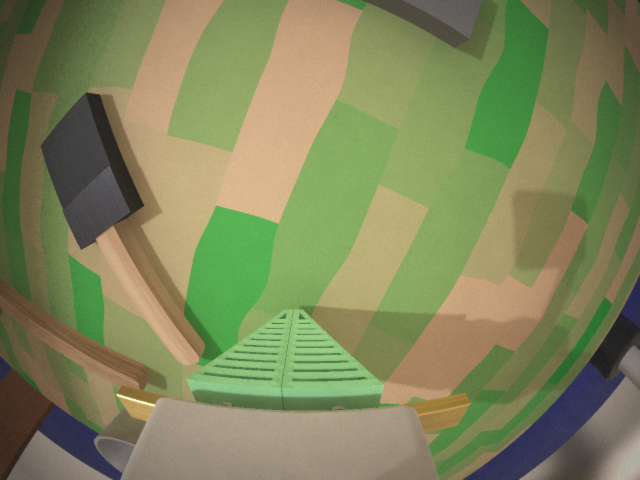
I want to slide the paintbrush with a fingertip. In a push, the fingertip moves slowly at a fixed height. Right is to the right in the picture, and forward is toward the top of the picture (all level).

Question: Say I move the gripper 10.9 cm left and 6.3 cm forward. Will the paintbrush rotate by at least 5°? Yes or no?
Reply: No

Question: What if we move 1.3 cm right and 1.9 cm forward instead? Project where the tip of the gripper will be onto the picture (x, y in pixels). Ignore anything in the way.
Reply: (319, 289)

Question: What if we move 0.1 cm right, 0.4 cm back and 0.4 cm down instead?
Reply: (296, 323)

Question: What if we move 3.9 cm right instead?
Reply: (369, 319)
